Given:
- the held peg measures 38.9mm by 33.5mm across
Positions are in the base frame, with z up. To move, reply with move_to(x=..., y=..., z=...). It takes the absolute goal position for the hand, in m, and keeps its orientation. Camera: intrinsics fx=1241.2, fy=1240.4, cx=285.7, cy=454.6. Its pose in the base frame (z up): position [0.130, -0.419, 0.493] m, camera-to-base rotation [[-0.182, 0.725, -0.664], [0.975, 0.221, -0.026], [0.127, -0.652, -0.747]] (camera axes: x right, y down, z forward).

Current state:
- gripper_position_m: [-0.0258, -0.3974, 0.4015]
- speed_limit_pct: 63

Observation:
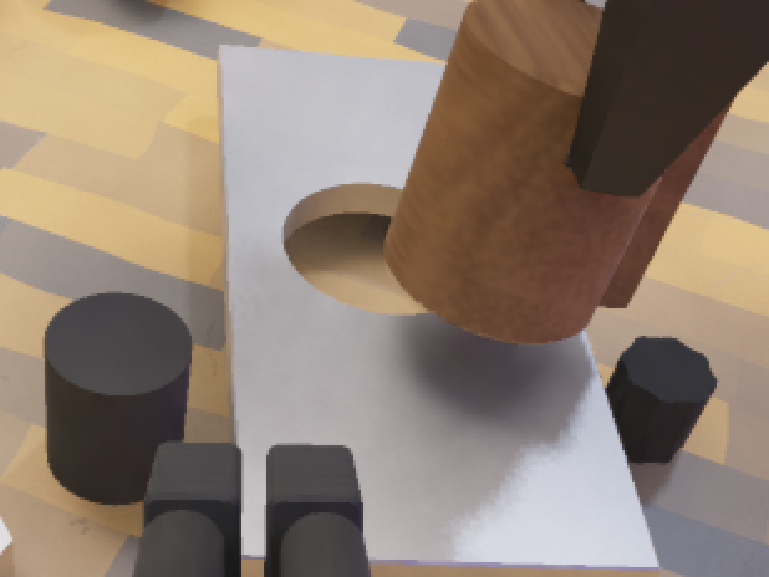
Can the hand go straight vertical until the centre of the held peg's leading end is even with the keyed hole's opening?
move_to(x=-0.0258, y=-0.3974, z=0.3910)

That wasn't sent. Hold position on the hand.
move_to(x=-0.0258, y=-0.3974, z=0.4015)

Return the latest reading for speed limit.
63%
